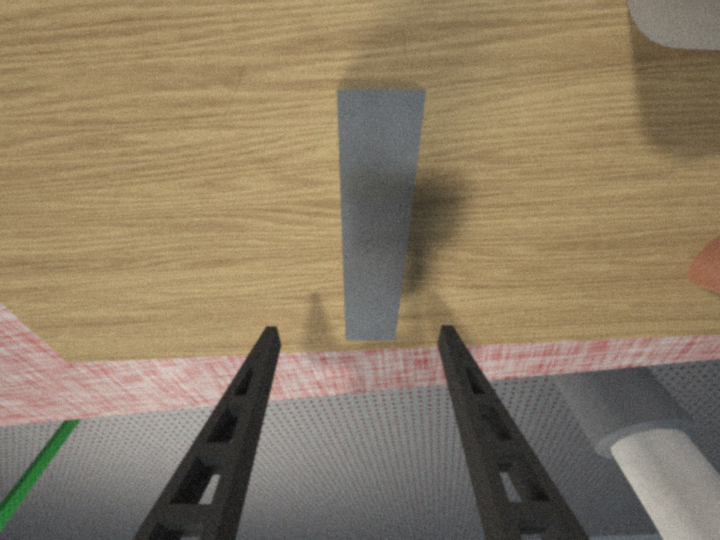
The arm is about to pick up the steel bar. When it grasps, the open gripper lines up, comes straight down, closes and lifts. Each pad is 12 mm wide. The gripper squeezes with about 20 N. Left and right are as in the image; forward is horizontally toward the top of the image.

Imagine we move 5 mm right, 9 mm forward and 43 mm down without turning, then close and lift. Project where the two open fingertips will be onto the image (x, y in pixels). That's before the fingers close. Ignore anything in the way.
(303, 258) and (433, 257)

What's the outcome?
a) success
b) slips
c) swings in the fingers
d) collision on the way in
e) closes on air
a

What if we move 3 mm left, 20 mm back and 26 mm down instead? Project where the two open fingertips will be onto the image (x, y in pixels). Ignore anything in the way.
(289, 321) and (416, 321)
